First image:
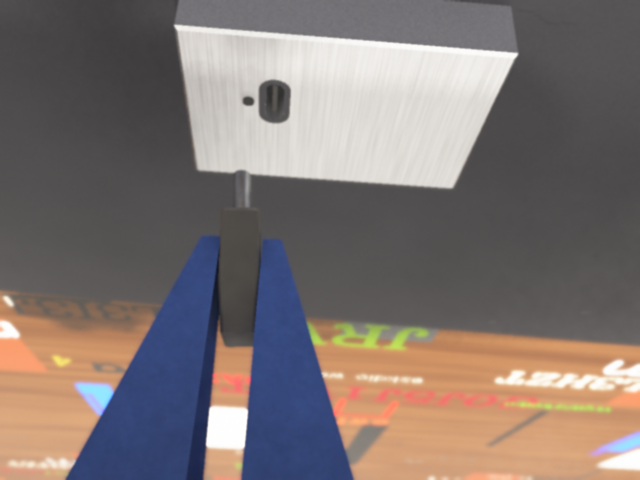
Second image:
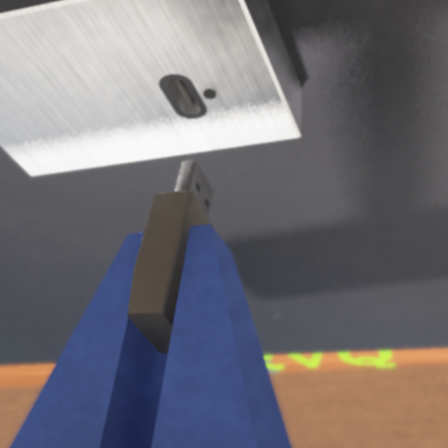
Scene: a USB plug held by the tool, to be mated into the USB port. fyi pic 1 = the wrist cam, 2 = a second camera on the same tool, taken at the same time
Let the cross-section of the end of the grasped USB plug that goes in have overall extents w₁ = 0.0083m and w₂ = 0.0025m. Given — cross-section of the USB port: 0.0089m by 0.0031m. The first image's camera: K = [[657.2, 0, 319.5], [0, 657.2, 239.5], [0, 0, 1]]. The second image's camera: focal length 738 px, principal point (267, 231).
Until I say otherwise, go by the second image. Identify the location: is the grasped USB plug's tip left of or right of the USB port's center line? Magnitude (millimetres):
Right, 3 mm

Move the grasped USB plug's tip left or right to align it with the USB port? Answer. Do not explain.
Left

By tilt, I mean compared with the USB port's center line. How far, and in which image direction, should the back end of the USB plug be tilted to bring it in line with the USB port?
7° to the right

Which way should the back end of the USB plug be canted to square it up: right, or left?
It should be canted right.

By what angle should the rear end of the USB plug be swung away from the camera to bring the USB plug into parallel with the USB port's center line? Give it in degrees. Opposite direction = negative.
+6

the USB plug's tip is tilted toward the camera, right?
no

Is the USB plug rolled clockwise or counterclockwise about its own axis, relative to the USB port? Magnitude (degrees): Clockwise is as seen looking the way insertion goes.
Counterclockwise, 1 degree

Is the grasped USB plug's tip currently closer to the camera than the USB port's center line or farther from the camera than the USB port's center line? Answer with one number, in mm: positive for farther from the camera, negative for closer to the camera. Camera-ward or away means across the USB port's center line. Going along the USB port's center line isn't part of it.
-2

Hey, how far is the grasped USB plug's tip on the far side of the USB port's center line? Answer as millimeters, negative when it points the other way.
-2
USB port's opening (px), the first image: (274, 102)
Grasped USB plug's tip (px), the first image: (242, 180)
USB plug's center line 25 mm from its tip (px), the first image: (239, 338)
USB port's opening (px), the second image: (183, 97)
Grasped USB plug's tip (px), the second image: (198, 177)
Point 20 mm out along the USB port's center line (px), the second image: (171, 208)
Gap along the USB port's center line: 16 mm
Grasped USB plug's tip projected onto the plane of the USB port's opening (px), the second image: (206, 91)
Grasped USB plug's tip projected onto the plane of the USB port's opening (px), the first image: (250, 102)

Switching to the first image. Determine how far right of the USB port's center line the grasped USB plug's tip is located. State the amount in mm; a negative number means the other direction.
-4

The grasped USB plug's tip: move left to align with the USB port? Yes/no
No
